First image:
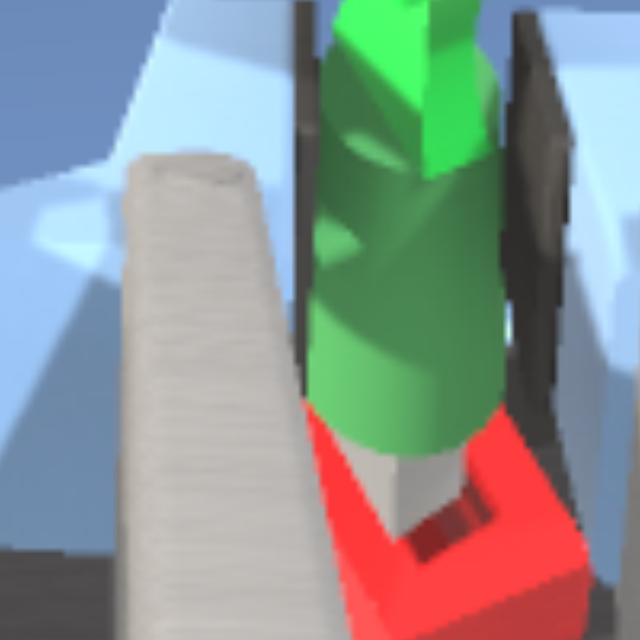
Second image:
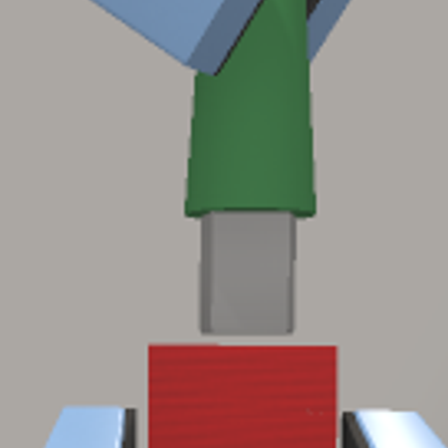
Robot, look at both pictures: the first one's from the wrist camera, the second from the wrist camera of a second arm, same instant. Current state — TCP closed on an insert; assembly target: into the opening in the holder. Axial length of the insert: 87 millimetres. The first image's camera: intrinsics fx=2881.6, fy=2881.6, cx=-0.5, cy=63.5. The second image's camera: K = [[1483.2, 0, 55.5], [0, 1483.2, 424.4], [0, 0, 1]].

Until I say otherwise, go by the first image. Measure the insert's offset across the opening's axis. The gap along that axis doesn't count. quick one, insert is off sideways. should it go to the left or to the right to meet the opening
to the right

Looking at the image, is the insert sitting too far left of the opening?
Yes
